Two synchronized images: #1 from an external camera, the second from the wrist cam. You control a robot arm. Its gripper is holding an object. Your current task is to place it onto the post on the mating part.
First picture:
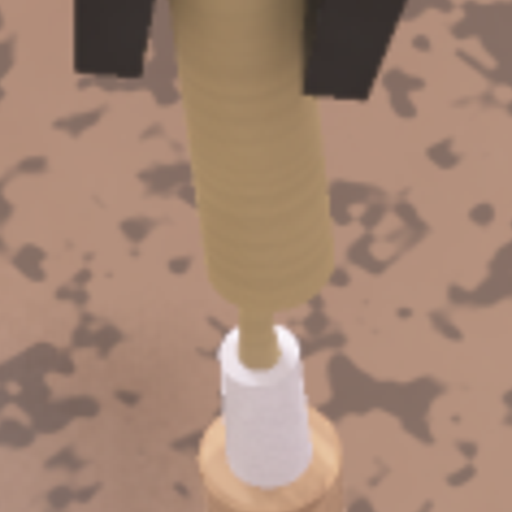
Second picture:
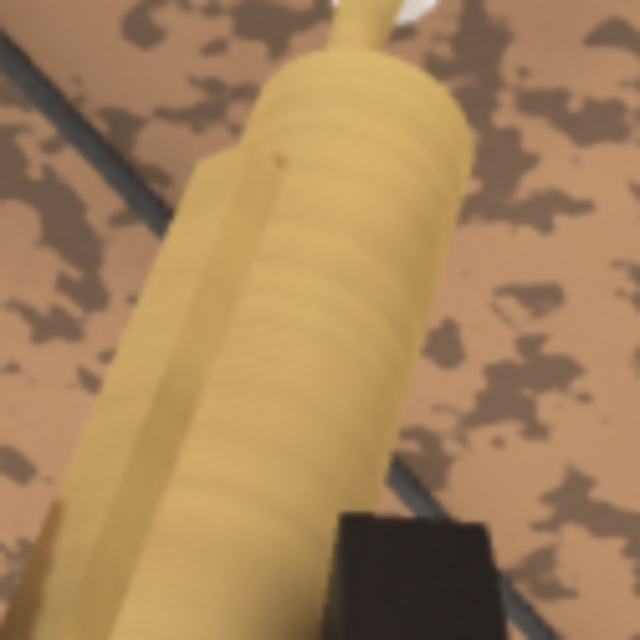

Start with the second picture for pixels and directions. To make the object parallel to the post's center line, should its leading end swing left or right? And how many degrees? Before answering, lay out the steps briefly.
Leading end at (363, 136)
30 mm back along its center line: (225, 540)
If it were straight, that would be at (234, 540)
The difference has a component of 9.3 px left
At about 22.19 px/mm, that's 9.3 / 22.19 = 0.4 mm
Its tail end leans asin(0.4 / 30) = 1° that way, so its leading end points right
Answer: 1° left
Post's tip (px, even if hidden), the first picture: (252, 285)
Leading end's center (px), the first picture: (270, 262)
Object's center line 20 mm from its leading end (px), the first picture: (254, 131)
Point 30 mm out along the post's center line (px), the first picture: (231, 86)
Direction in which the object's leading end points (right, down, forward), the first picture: [0.02, 0.53, 0.85]
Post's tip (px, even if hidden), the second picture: (343, 79)
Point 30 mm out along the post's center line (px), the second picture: (214, 459)
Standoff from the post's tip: 4.1 mm
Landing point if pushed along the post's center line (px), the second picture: (377, 92)
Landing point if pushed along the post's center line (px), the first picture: (272, 288)
